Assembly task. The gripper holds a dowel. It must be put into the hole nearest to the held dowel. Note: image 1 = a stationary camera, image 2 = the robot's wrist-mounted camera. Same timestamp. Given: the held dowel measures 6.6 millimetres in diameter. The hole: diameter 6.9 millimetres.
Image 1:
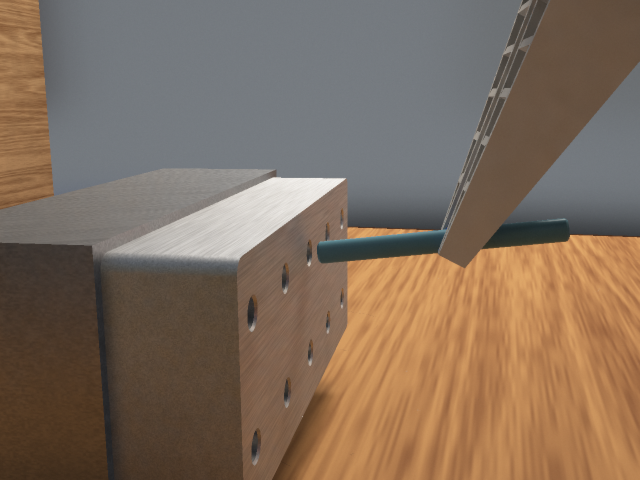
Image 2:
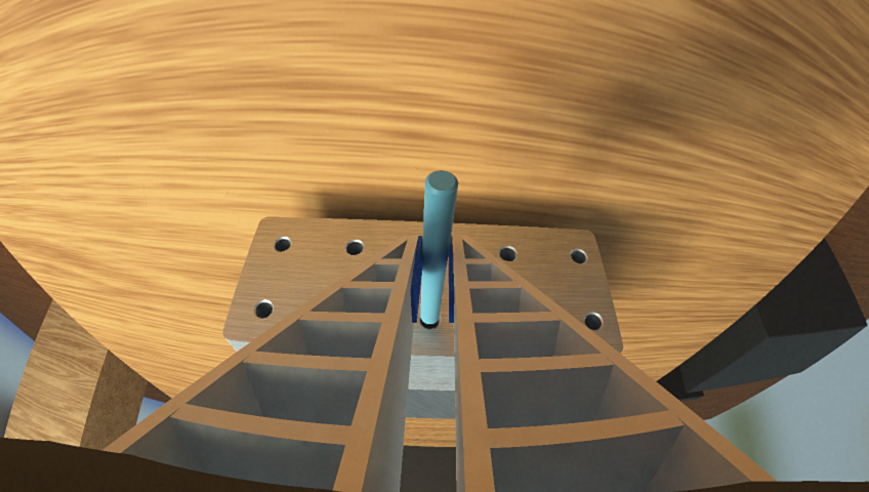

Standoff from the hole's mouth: 3 mm
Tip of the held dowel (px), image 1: (318, 252)
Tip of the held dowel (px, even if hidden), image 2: (429, 316)
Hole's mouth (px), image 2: (429, 319)
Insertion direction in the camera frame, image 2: [-0.05, 0.62, 0.78]
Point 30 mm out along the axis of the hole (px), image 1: (410, 256)
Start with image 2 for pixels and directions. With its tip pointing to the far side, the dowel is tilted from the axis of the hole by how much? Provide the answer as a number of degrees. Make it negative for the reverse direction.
+7
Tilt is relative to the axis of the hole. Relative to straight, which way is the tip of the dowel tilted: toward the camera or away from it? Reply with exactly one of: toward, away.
away
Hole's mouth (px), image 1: (309, 253)
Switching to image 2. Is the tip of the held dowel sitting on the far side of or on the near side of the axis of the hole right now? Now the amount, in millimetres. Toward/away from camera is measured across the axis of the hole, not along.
0 mm
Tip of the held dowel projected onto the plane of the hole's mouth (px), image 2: (429, 319)
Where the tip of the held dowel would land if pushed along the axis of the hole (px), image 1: (309, 252)
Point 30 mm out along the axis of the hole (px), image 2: (433, 271)
